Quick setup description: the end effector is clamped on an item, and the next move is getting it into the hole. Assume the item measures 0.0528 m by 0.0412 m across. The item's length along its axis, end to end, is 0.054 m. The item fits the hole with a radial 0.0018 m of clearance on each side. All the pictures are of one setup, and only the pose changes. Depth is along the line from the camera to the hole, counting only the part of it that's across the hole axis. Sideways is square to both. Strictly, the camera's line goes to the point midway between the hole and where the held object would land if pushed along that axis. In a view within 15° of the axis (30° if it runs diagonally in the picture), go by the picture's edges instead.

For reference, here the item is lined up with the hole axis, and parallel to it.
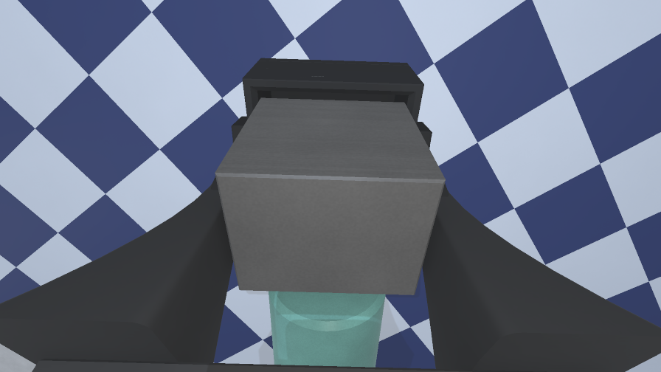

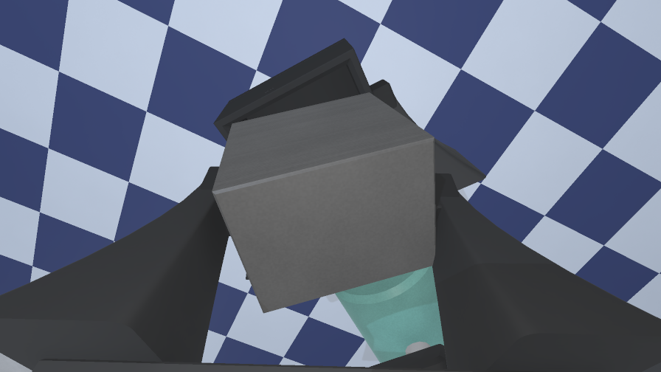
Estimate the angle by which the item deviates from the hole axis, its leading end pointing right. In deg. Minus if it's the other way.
-7
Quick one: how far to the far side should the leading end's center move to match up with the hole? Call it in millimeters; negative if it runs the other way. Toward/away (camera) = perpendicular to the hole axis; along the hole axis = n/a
0
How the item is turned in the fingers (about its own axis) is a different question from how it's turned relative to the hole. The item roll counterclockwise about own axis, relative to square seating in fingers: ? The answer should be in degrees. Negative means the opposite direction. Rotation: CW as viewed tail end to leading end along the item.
12
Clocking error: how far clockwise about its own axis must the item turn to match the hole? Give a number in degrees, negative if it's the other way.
-17

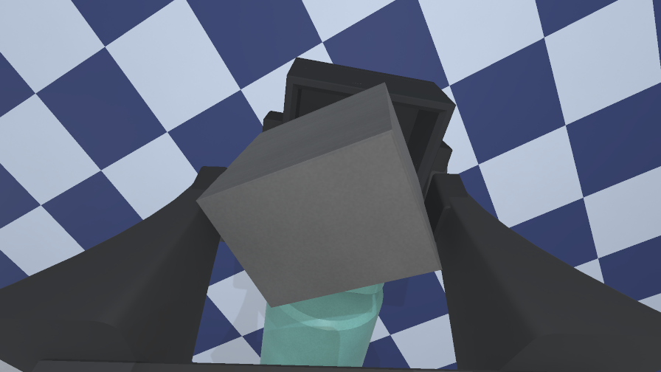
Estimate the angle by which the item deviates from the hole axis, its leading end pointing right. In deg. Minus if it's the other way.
6
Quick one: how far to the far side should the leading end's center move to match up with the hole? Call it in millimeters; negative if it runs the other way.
2
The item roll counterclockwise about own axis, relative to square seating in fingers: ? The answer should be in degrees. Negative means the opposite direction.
25
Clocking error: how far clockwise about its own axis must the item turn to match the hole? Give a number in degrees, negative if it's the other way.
33

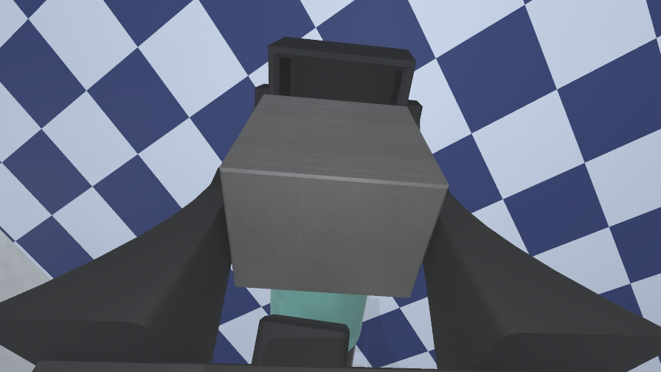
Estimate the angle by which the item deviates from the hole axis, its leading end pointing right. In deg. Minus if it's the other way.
-5
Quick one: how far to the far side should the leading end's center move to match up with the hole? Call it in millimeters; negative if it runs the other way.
-4
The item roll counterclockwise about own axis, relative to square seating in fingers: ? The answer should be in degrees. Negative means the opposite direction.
-3
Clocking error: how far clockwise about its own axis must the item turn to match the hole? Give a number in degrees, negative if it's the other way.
0

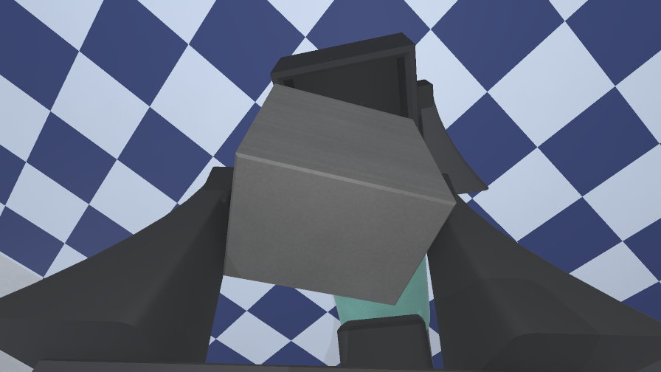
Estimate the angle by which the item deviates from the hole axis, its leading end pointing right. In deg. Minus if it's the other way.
0
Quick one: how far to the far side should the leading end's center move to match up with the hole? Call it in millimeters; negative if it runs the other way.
-1
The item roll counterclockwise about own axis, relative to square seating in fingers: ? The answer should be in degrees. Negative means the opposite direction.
-13
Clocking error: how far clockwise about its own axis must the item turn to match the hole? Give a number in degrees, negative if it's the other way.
-26

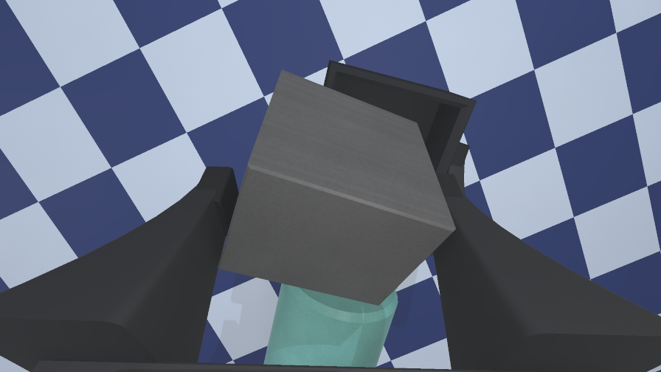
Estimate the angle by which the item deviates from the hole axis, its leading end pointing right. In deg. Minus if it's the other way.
10
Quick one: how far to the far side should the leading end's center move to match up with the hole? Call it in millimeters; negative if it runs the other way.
15
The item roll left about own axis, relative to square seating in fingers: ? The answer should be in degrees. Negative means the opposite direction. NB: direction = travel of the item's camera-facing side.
-21
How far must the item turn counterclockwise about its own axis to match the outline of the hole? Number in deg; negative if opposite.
8

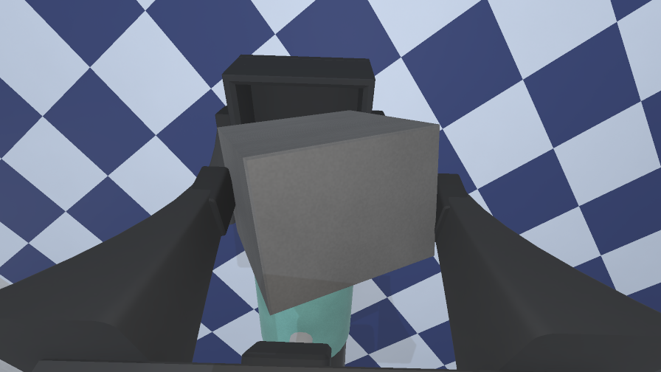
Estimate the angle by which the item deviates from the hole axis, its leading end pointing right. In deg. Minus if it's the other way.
-20
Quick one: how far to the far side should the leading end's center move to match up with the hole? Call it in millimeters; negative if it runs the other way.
-2
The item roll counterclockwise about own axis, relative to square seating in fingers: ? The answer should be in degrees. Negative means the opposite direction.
6
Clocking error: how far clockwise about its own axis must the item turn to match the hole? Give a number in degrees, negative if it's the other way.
2

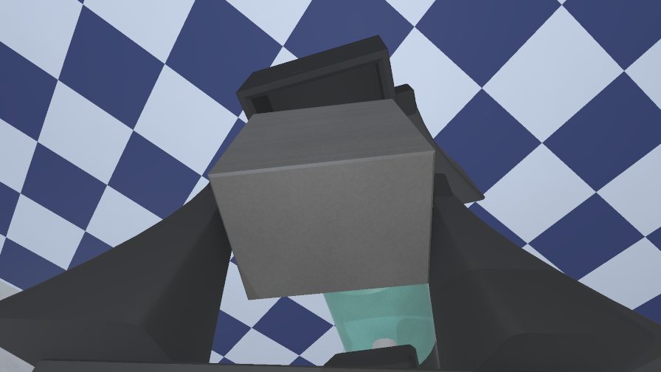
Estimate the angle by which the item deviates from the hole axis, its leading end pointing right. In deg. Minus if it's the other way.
-1
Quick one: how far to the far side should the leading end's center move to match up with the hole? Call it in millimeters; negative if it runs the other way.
-3
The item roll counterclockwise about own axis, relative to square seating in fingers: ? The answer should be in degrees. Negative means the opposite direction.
8
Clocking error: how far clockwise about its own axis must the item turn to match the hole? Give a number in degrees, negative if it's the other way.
-10
